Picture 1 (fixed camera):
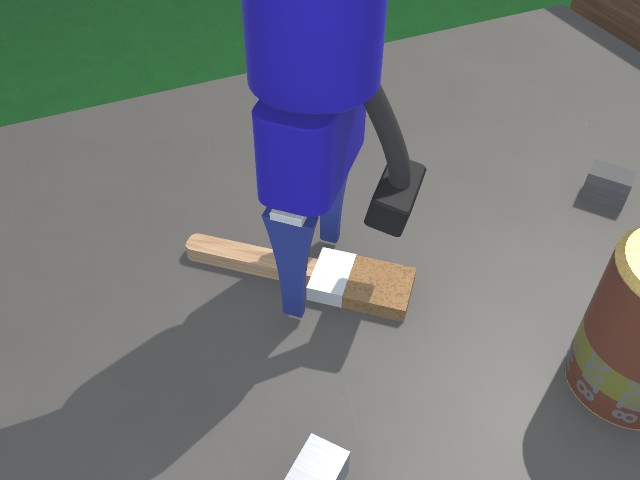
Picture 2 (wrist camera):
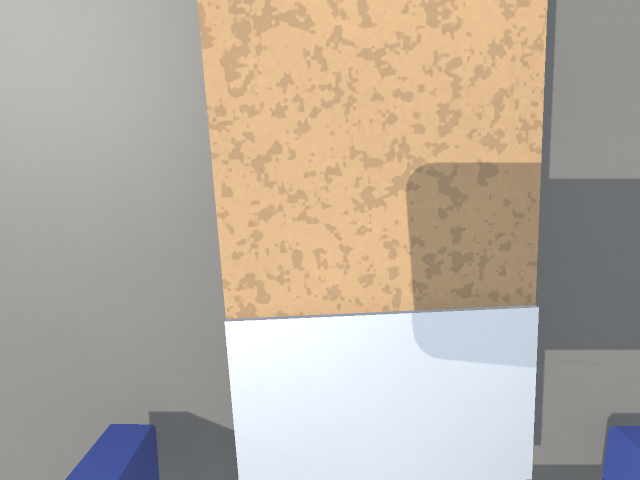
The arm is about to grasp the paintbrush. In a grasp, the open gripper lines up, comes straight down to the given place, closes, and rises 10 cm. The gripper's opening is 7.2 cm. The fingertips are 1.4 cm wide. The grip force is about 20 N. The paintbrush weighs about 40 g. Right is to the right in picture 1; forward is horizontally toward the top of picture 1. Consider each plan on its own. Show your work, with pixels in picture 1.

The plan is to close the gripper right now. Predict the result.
Open fingertips: (295, 310) and (328, 241)
Their height above the table: 0.5 cm
Way in: clear.
The fingers overlap it by 0.8 cm from their tips.
Width at the pads: 4.1 cm
Once gripped, the pads press on it head-on.
Weight: about 40 g
Center of mass: (315, 273), 0.1 cm horizontally from the middle of where it's gripped
The pads can hold that.
Answer: It's held firmly, and lifts cleanly.

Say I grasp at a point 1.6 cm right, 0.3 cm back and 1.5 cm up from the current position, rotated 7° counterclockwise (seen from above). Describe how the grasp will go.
Open fingertips: (325, 300) and (345, 229)
Their height above the table: 2.1 cm
Way in: clear.
Between the pads: nothing. They close 0.8 cm short of it.
Answer: The fingers miss it, and close on air.
